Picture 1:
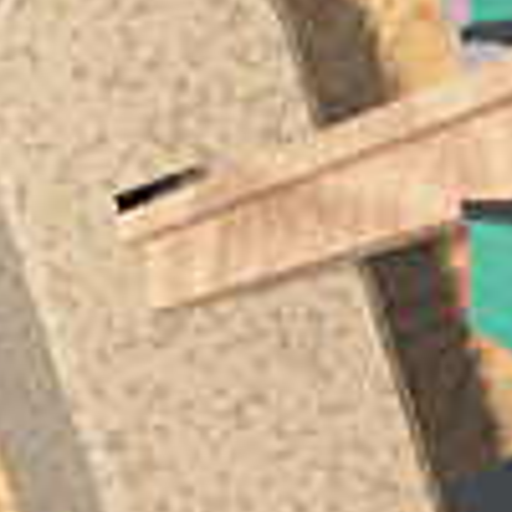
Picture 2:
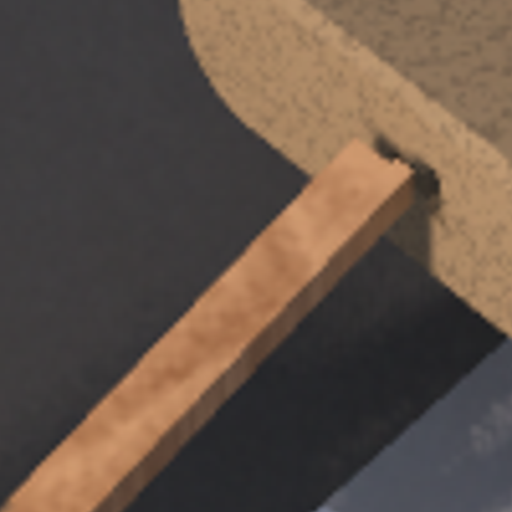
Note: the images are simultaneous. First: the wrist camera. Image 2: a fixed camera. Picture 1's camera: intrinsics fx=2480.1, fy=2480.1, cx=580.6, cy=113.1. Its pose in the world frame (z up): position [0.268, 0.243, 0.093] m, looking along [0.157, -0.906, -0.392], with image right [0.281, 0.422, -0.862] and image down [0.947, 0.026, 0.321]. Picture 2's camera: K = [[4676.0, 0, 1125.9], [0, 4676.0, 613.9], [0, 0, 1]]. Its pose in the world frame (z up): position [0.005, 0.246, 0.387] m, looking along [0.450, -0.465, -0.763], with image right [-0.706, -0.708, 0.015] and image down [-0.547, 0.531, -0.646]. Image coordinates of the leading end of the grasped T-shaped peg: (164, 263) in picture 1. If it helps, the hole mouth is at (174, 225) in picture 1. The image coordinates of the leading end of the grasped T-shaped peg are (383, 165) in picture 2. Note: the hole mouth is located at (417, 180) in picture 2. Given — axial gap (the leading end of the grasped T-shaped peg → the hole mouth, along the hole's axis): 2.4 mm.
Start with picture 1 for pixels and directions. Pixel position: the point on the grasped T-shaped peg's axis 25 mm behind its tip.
(295, 217)
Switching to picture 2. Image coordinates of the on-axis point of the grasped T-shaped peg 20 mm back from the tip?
(257, 298)
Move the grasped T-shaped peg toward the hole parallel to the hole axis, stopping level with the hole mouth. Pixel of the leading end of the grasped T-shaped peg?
(401, 153)
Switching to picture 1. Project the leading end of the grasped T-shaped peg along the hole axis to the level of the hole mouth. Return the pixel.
(156, 261)
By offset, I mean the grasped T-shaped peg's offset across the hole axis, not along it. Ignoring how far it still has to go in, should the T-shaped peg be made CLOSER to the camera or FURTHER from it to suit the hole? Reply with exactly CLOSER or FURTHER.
FURTHER
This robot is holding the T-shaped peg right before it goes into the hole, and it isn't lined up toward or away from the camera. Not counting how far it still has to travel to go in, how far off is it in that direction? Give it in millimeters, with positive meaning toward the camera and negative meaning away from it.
+0.7 mm
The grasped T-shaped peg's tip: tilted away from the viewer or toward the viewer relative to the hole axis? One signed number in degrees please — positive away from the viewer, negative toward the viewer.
-3
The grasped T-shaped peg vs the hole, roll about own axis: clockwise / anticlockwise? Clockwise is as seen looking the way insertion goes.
Clockwise
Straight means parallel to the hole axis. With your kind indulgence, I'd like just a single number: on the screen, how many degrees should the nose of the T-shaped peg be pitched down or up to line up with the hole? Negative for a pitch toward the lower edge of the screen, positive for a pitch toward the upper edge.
+13°
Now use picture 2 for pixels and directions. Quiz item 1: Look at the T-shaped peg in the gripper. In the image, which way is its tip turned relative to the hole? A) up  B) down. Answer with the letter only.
A
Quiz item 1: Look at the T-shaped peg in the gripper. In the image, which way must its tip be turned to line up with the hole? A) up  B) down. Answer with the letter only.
B
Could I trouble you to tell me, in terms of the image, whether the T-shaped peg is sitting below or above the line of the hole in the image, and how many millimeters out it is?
Above, 3.2 mm
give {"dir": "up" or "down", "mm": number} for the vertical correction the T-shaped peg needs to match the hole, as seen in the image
{"dir": "down", "mm": 3.2}
